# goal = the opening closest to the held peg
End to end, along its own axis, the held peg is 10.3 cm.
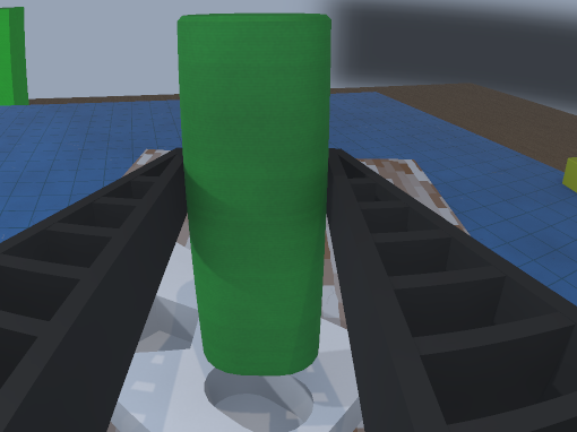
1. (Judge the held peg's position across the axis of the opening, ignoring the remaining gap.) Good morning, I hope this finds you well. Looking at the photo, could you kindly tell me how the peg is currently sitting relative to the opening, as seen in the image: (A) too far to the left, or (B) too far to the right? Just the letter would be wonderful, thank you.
B
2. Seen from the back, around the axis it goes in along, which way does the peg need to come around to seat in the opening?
Clockwise
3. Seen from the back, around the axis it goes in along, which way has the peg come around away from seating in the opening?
Counterclockwise
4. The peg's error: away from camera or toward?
Away from the camera.
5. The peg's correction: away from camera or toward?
Toward the camera.
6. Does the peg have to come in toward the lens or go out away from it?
in
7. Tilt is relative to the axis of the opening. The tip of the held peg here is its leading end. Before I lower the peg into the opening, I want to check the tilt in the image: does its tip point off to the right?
Yes
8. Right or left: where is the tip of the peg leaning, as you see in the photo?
right
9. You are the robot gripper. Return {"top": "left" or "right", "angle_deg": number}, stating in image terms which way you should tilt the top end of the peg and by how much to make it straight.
{"top": "right", "angle_deg": 2}
